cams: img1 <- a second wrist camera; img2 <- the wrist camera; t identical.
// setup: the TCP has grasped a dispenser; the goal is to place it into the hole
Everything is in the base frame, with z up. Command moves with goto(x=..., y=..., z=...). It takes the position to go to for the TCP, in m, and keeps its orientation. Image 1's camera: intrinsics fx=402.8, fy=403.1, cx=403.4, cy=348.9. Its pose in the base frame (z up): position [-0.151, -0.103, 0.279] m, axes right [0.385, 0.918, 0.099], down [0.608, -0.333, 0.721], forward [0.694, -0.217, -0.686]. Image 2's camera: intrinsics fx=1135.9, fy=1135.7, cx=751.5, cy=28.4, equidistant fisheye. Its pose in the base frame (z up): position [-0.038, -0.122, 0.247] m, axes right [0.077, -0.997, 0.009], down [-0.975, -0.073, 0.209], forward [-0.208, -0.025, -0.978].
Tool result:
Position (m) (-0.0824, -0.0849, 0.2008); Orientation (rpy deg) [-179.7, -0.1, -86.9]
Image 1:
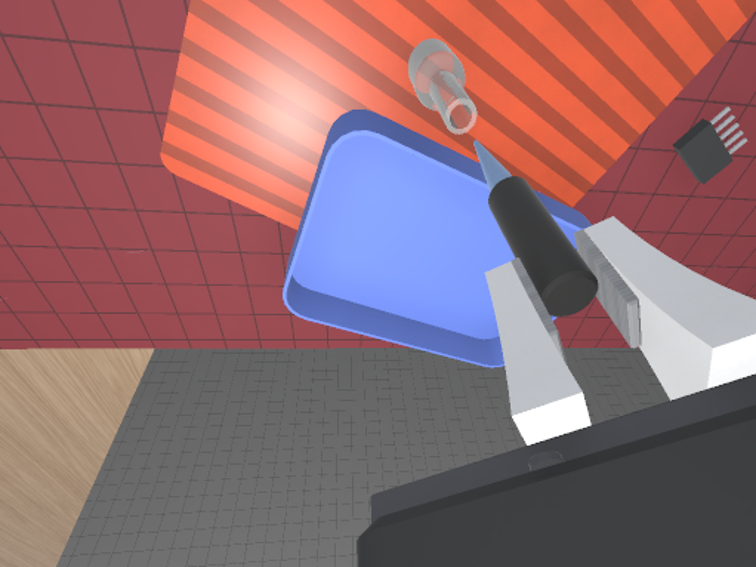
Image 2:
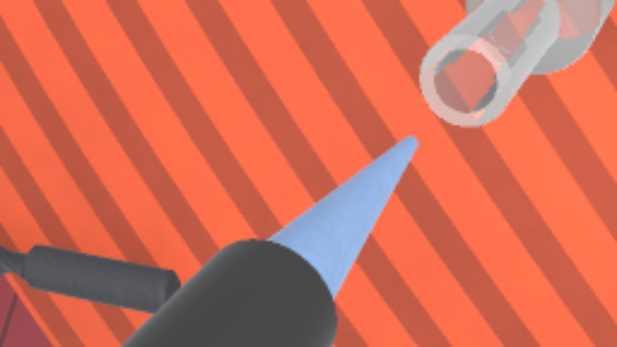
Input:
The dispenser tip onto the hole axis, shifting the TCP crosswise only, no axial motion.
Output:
goto(x=-0.0824, y=-0.0847, z=0.2008)
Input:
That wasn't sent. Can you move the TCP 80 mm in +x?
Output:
goto(x=-0.0024, y=-0.0849, z=0.2008)
